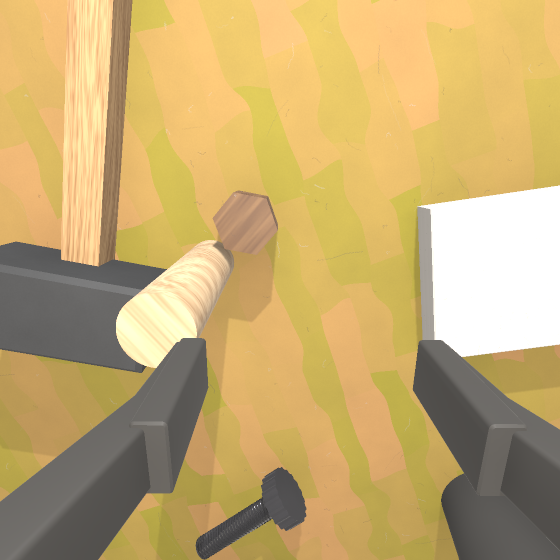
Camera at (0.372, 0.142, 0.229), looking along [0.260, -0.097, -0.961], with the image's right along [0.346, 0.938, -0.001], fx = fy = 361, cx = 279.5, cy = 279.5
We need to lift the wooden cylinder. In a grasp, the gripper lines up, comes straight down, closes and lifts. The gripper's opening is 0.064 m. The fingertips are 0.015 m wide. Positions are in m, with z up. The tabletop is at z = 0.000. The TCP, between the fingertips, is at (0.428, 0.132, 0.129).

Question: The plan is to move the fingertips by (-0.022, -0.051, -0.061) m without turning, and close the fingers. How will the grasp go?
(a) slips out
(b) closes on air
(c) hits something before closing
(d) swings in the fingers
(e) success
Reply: e

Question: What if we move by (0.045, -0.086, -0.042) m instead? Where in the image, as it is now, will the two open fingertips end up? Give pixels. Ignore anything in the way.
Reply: (94, 456) and (229, 457)

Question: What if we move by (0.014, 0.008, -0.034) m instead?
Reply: (254, 344) and (412, 345)
